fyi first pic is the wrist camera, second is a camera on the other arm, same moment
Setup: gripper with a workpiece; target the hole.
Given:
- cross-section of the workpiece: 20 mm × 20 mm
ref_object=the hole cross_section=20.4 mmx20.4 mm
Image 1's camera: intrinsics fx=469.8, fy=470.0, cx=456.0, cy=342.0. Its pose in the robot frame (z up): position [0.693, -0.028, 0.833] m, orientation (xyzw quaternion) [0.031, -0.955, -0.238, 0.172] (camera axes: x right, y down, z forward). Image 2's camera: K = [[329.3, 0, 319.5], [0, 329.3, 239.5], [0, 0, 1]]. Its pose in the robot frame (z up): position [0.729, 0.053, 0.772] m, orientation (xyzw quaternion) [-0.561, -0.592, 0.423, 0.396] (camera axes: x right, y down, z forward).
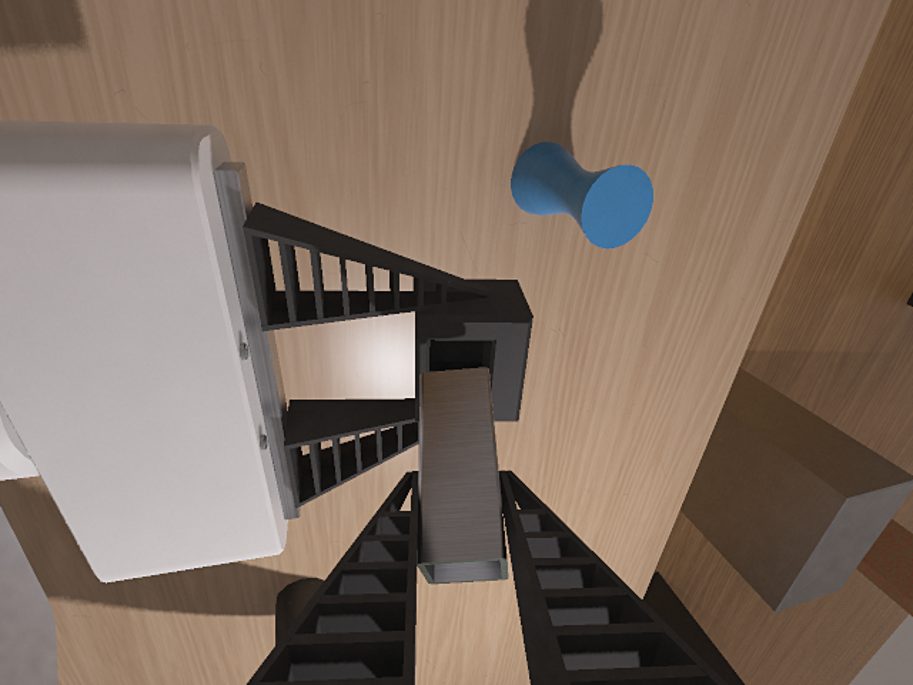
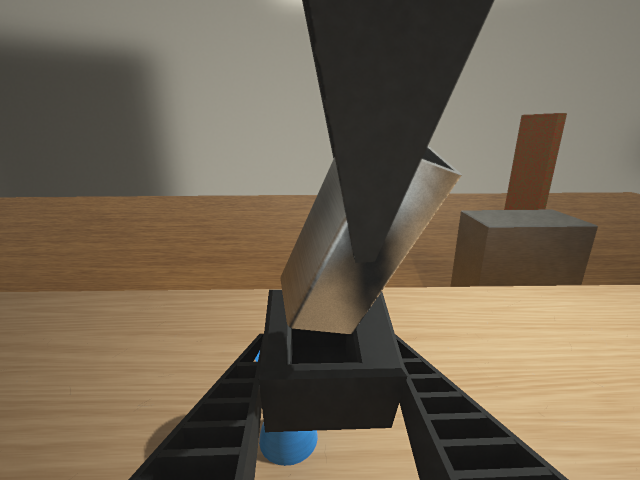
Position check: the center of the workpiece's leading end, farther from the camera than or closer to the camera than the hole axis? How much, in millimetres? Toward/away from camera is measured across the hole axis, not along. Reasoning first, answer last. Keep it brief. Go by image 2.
Image 2: tip at (315, 303), hole at (322, 333)
Image 1: tip at (457, 389), hole at (459, 368)
Let g be the gap along the axis, d the offset away from image 2's camera, and s the offset to the right in image 2
s ≈ -2.5 mm
In image 2 it looks 8.4 mm out along the axis: 0.64 g + 0.77 d + 0.01 s = 8.4
In image 1 it looks -1.4 mm across the axis (right is positive): 0.98 d - 0.22 s = -1.4
Solving: g = 15.6 mm, d = -2.0 mm
So: 2.0 mm closer
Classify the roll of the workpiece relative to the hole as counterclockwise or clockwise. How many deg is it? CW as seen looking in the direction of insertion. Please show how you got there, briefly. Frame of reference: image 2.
Across its tip, its midline runs from (283, 299) to (345, 307)
Matched to the hole, that would run from (283, 295) to (346, 311)
So it's rolled about 9° counterclockwise
So: 9 degrees counterclockwise
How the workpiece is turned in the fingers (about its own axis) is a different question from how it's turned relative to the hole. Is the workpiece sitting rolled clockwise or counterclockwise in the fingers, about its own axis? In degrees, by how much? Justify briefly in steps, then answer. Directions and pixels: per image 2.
Across its tip, its midline runs from (283, 299) to (345, 307)
Square in the fingers, that would run from (283, 294) to (346, 311)
So it's rolled about 9° counterclockwise
So: 9 degrees counterclockwise
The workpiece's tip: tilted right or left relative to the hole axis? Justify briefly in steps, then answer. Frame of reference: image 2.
Tip at (315, 303)
20 mm back along its center line: (344, 252)
If it were straight, that would be at (317, 248)
The difference has a component of 27.0 px right
At about 3.84 px/mm, that's 27.0 / 3.84 = 7.0 mm
Its tail end leans asin(7.0 / 20) = 20° that way, so its tip points left
So: left
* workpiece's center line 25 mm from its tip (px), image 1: (460, 467)
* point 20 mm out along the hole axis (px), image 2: (325, 287)
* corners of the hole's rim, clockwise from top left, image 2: (291, 310), (349, 309), (358, 360), (290, 361)
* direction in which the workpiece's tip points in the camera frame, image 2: [-0.38, 0.77, 0.51]
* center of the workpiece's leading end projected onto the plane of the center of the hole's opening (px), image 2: (314, 338)
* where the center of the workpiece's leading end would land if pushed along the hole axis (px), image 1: (454, 361)
